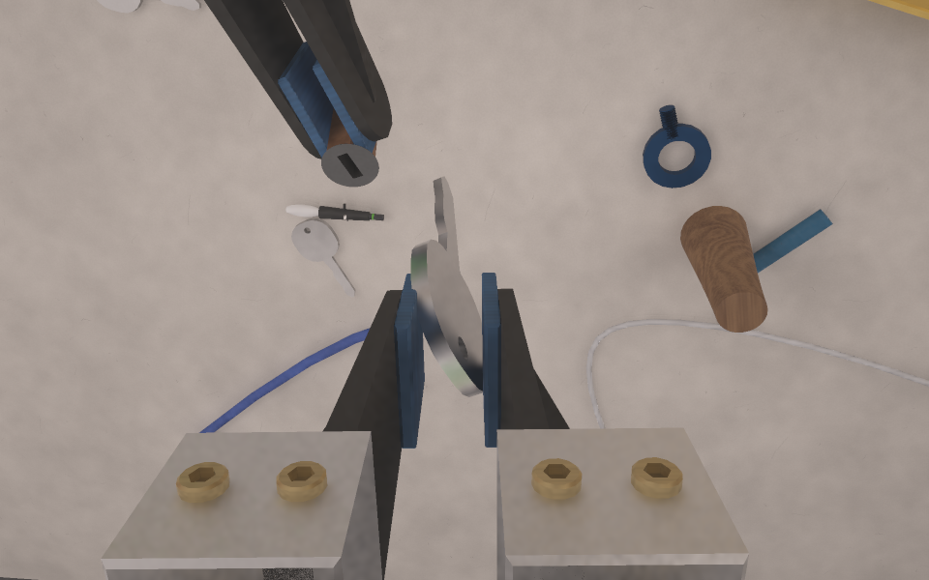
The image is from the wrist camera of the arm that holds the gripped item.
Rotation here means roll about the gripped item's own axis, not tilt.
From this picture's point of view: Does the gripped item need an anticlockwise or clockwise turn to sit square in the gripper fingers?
Clockwise
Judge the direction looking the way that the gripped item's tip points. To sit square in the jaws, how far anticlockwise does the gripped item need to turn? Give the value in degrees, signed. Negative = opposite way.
-23
